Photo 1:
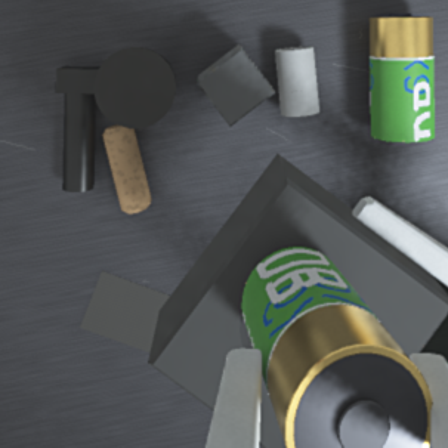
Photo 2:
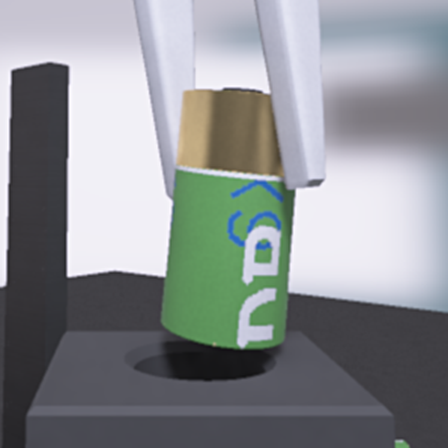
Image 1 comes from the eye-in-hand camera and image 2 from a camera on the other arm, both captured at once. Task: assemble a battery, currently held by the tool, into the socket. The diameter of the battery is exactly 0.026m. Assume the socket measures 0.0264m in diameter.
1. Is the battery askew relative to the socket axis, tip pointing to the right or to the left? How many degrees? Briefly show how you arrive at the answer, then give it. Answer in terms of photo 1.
Tip at (294, 300)
50 mm back along its center line: (361, 425)
If it were straight, that would be at (327, 437)
The difference has a component of 36.7 px to the right
At about 6.03 px/mm, that's 36.7 / 6.03 = 6.1 mm
Its back end leans asin(6.1 / 50) = 7° that way, so its tip points to the left
=> Left, 7°
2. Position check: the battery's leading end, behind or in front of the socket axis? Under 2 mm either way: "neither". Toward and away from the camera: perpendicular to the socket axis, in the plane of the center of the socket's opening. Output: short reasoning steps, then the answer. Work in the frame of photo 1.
Photo 1: tip at (294, 300), socket at (300, 326)
Photo 2: tip at (221, 329), socket at (199, 358)
Let g be the gap along the axis, d the offset away from photo 1's camera, and s the offset to the right in photo 1
s ≈ 0.1 mm
In photo 1 it looks -5.8 mm out along the axis: 0.45 g + 0.89 d = -5.8
In photo 2 it looks 5.9 mm out along the axis: 0.97 g - 0.21 d - 0.14 s = 5.9
Solving: g = 4.2 mm, d = -8.7 mm
=> In front
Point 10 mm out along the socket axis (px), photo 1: (305, 347)
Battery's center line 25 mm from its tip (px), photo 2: (232, 210)
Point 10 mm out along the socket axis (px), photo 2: (198, 307)
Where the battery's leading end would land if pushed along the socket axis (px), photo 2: (222, 350)
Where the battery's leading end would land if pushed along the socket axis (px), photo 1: (292, 292)
